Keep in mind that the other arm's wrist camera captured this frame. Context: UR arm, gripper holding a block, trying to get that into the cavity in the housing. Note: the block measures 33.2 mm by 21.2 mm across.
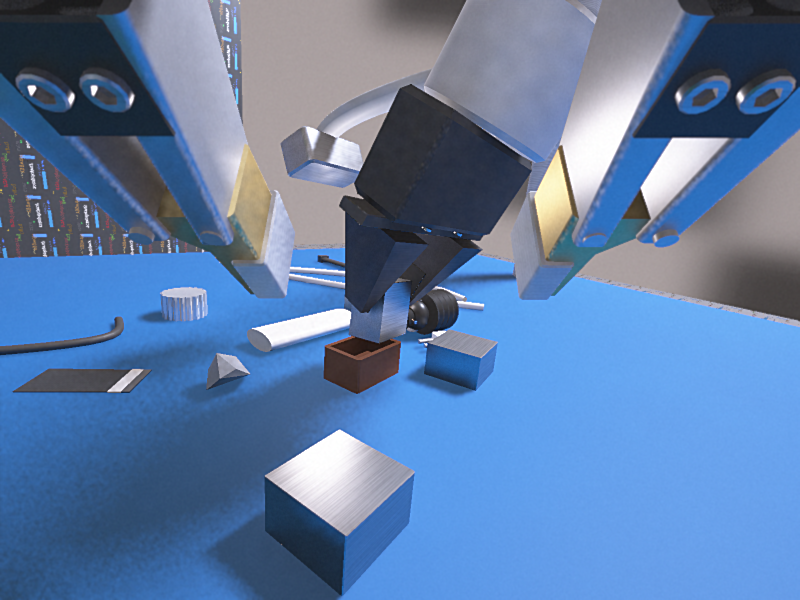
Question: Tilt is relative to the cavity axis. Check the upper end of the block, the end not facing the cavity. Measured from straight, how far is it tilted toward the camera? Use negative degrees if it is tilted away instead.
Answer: -5°
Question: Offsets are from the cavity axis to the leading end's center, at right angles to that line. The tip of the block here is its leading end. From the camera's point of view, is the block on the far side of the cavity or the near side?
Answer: The far side
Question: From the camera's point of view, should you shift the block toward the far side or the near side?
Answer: The near side
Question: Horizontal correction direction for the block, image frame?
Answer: left
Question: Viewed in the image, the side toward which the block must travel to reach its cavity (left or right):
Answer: Left
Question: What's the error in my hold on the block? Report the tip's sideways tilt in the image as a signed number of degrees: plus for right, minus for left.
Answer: -3°
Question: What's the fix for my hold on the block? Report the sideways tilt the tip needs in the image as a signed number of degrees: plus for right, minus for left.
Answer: 3°
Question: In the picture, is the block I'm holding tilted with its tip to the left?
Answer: Yes
